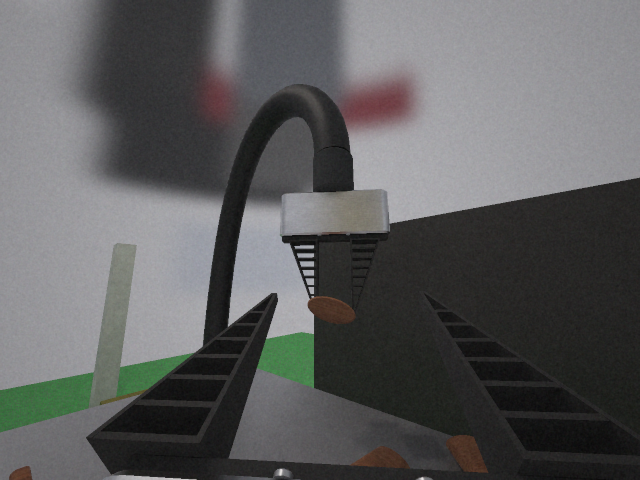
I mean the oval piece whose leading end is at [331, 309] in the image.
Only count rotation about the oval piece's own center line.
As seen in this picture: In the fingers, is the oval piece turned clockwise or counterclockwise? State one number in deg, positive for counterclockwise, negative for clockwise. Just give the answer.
-17
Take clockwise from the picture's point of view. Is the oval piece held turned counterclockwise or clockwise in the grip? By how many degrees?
clockwise, 17°
